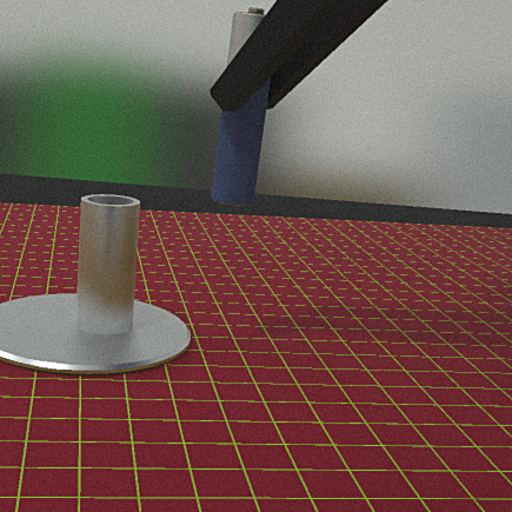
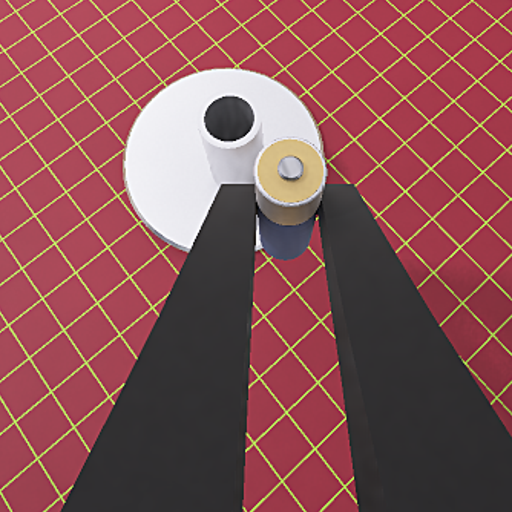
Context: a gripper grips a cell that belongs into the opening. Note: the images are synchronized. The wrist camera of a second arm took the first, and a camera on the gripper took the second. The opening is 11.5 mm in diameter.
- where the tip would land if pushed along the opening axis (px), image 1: (231, 213)
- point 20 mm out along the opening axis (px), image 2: (221, 77)
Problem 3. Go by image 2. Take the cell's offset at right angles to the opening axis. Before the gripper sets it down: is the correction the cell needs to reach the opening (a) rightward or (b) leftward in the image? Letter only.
b
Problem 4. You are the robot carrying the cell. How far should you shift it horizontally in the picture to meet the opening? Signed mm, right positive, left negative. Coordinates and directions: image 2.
-9 mm
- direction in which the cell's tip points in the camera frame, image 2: [0.00, 0.39, 0.92]
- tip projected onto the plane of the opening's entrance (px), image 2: (284, 238)
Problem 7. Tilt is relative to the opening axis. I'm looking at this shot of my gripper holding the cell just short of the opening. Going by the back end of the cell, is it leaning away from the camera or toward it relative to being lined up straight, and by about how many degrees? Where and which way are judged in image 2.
Toward the camera, 2.1°
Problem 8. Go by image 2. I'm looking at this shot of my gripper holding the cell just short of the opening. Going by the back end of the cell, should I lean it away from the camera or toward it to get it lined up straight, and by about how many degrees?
Away from the camera, 2.1°
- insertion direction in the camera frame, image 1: [-0.08, 0.96, 0.27]
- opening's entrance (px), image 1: (110, 200)
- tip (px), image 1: (232, 201)
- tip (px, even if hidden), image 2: (285, 234)
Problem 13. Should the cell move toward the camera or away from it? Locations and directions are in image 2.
away
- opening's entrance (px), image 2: (229, 118)
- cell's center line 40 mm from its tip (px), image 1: (253, 31)
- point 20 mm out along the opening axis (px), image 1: (114, 119)
